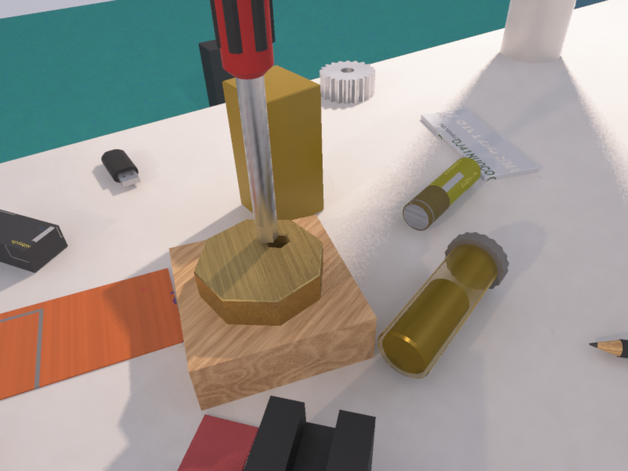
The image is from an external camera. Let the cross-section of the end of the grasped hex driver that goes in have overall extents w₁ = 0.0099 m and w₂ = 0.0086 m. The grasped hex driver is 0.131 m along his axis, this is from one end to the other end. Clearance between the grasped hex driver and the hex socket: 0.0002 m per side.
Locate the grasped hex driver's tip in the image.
(267, 237)
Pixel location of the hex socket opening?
(277, 240)
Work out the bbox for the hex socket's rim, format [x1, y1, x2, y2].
[266, 233, 288, 247]
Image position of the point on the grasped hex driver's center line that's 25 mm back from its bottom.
(262, 192)
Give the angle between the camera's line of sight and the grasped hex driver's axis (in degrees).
49.1
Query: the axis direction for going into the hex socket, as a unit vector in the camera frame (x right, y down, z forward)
[0.03, 0.78, 0.63]
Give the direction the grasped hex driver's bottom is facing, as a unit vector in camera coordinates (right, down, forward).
[0.02, 0.75, 0.66]
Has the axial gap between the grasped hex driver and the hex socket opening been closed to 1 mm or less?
yes
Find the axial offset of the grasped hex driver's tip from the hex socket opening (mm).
0.3
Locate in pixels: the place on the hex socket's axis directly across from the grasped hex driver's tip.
(277, 239)
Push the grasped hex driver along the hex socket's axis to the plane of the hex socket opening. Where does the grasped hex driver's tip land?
(267, 237)
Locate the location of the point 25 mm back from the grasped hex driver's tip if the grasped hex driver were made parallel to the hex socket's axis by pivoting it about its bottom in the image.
(261, 190)
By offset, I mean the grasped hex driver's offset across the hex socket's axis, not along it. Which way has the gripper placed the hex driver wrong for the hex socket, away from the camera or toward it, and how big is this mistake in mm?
Away from the camera, 2.4 mm.
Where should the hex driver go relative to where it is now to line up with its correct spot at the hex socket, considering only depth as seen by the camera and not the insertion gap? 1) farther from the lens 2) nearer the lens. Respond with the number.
2
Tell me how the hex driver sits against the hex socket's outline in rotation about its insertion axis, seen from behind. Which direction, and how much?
Counterclockwise, 17.1 degrees
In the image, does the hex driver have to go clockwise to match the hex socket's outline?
Yes.
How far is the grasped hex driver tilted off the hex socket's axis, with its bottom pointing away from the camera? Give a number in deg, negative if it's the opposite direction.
2.3
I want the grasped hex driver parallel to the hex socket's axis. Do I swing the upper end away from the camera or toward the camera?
away
